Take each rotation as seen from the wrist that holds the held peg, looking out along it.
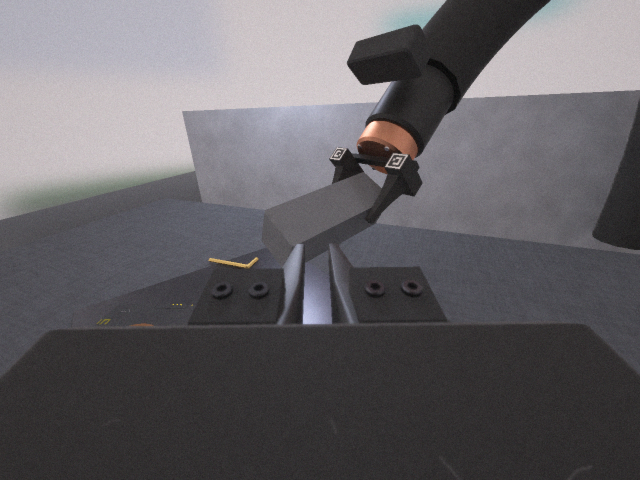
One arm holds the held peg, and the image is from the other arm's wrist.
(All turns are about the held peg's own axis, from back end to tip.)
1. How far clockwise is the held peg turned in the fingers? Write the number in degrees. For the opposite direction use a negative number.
-30

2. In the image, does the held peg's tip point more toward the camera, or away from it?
toward
